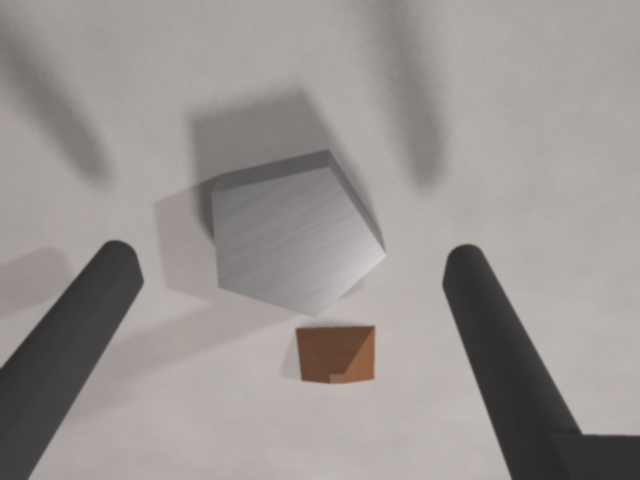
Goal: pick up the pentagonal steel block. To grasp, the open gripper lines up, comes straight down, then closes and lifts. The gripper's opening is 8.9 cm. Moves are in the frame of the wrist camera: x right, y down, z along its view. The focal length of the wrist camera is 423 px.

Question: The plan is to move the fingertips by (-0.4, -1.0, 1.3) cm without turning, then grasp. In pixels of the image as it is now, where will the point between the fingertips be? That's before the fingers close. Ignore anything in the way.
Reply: (282, 233)

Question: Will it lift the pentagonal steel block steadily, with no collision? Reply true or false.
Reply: true

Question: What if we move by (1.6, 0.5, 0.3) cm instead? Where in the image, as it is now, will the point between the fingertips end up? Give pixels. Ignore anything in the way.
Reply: (345, 286)
